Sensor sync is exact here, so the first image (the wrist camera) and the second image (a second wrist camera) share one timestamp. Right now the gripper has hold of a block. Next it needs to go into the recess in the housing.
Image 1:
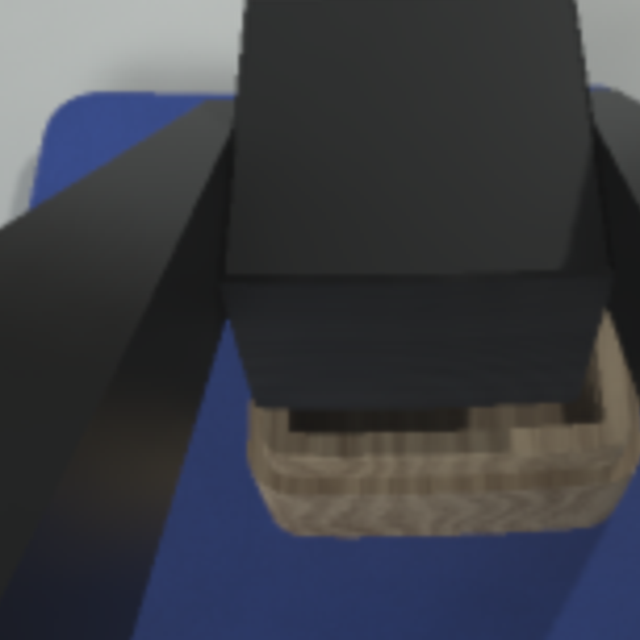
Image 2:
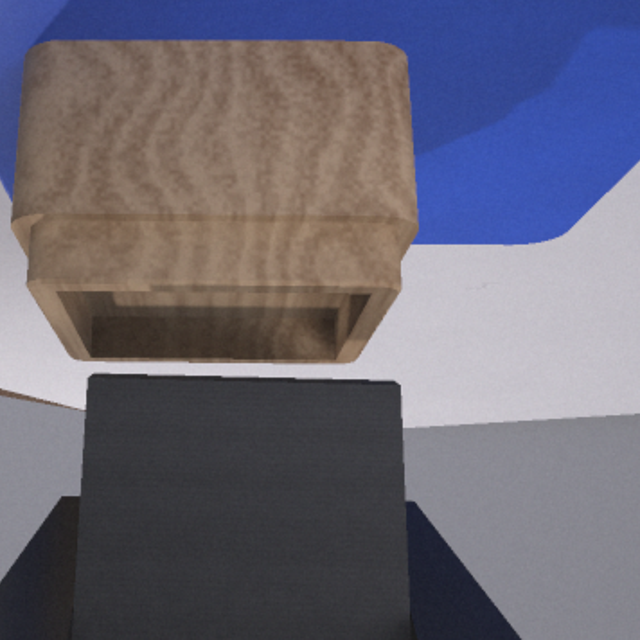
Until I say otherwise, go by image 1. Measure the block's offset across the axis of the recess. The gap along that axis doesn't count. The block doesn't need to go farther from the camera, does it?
Yes, it does.
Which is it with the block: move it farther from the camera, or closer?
Move it farther from the camera, 1.4 mm.
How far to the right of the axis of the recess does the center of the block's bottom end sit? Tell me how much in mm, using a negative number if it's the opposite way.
-3.0
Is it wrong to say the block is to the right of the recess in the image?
Yes
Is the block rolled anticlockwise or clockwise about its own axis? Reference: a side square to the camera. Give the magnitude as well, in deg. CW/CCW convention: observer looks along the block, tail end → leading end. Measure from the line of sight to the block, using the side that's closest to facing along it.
Anticlockwise, 1°
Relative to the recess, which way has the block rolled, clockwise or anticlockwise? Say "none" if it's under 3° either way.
none
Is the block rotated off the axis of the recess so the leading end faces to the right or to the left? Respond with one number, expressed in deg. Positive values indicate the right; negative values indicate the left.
-1
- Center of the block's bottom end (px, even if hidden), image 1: (413, 275)
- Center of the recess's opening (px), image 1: (442, 296)
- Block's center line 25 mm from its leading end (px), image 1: (413, 142)
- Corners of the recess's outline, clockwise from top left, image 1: (298, 176), (575, 168), (604, 422), (288, 433)
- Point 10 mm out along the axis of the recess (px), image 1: (442, 255)
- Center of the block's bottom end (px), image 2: (239, 399)
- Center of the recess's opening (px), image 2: (213, 329)
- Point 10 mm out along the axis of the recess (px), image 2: (212, 417)
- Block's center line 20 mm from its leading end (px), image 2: (237, 592)
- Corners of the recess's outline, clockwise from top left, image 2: (55, 290), (372, 293), (335, 360), (90, 357)
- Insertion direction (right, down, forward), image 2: [0.02, -0.94, 0.35]
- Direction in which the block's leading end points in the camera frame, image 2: [0.03, -0.94, 0.33]
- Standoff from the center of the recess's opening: 8.2 mm
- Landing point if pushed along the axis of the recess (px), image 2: (239, 327)
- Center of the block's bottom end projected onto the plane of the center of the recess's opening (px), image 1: (414, 308)
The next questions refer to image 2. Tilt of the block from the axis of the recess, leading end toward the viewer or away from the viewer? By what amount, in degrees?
Toward, 1°
